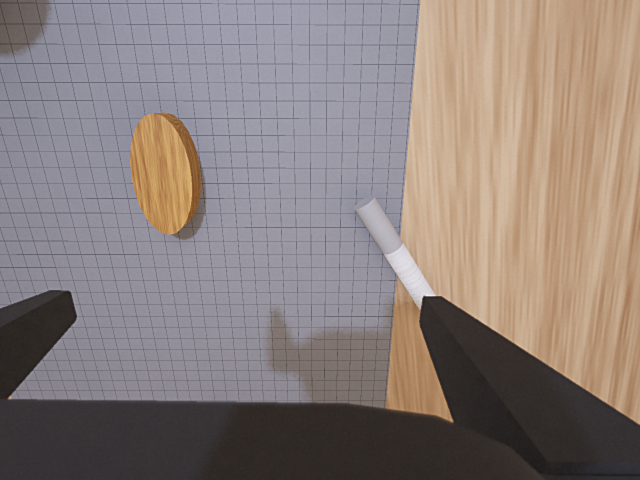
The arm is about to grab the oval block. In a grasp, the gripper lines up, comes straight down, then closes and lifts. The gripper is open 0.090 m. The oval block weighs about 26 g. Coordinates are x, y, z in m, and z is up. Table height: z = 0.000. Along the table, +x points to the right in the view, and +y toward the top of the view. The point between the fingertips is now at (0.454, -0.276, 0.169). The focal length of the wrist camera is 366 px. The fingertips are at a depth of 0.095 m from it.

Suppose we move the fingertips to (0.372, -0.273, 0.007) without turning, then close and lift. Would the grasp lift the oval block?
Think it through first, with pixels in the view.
Open fingertips: (103, 175) and (237, 177)
Their height above the table: 0.007 m
Way in: clear.
The fingers overlap it by 0.012 m from their tips.
Width at the pads: 0.037 m
Once gripped, the pads press on it head-on.
Weight: about 26 g
Center of mass: (167, 174), 0.002 m horizontally from the middle of where it's gripped
The pads can hold that.
Answer: Yes

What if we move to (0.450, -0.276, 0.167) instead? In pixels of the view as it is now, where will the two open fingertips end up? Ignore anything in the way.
(64, 299) and (402, 304)
